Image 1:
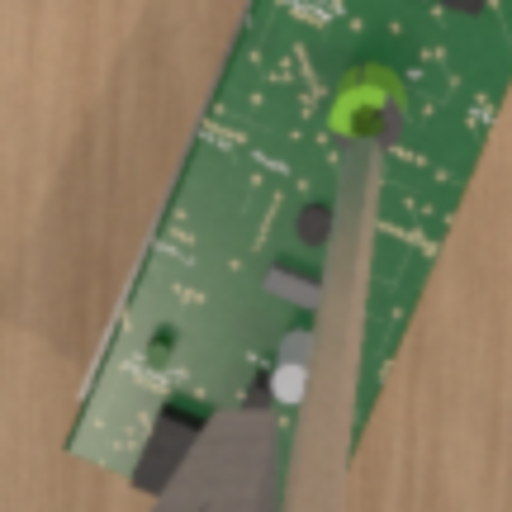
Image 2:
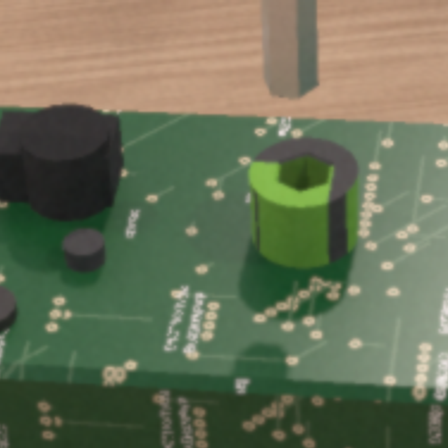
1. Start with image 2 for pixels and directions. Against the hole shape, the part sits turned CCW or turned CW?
CCW
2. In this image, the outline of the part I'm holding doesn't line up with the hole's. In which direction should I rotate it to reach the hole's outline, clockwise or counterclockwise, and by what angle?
Clockwise, 23.0°.
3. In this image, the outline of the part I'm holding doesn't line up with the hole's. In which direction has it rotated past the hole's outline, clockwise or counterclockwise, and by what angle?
Counterclockwise, 23.0°.
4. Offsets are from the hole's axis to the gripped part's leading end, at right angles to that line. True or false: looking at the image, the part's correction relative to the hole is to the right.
True
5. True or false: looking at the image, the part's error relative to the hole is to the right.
False
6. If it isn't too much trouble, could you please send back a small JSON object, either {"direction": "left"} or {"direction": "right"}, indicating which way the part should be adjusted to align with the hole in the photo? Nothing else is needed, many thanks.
{"direction": "right"}
